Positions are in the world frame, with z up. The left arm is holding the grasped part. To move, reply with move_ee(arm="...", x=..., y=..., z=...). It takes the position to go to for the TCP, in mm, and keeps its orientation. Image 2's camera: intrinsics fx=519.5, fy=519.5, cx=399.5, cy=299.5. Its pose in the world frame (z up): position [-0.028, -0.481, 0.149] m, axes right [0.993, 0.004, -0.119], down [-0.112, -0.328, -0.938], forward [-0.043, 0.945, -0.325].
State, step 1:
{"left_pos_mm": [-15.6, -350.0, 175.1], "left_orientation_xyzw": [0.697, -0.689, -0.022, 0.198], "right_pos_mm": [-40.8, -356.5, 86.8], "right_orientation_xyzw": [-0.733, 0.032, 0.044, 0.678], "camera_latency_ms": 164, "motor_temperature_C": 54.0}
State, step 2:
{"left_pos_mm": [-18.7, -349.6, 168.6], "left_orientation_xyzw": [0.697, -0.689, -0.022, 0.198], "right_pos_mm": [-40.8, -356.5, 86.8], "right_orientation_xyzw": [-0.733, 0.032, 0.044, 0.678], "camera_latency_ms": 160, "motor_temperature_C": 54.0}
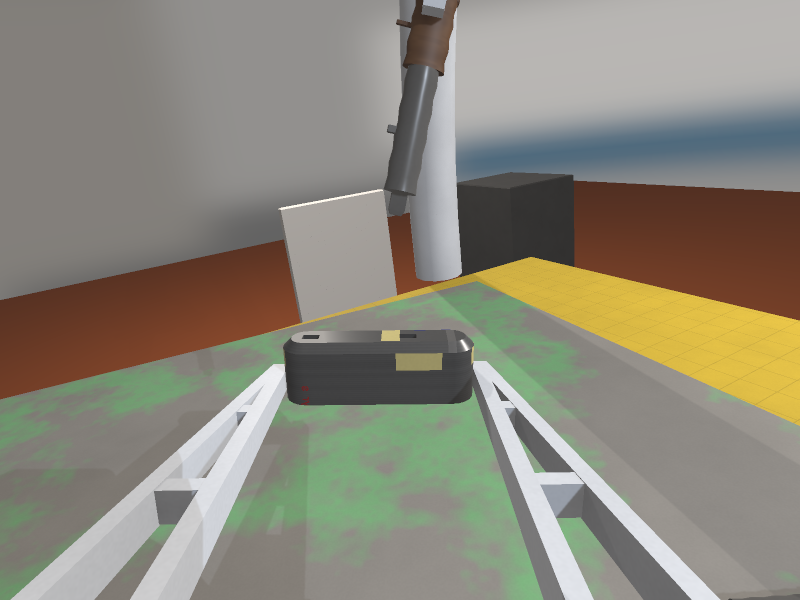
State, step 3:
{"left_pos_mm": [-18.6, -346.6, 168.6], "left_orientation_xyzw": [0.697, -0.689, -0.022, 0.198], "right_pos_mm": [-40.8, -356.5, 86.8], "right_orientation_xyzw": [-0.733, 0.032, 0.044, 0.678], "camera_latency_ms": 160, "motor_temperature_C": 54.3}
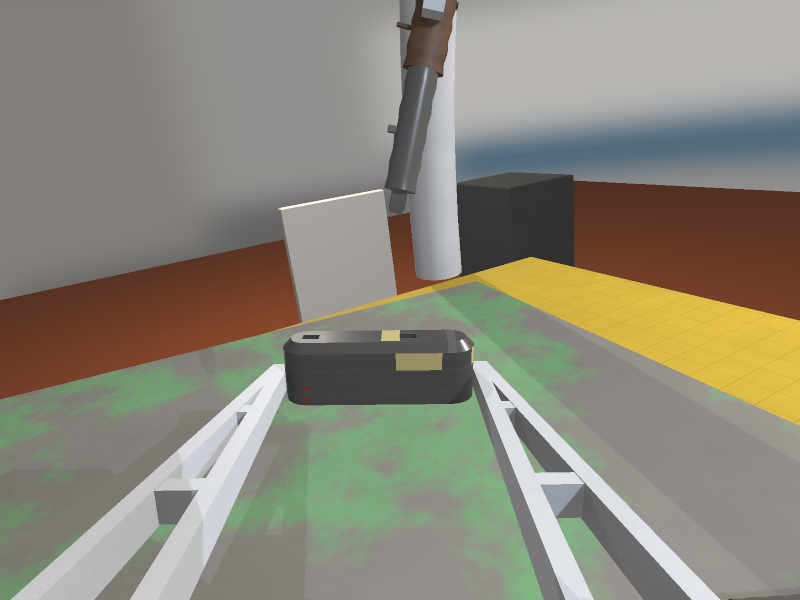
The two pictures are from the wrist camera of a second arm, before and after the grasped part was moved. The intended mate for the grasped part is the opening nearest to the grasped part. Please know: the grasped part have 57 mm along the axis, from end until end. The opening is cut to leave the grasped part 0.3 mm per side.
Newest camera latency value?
160 ms
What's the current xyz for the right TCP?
[-40.8, -356.5, 86.8]
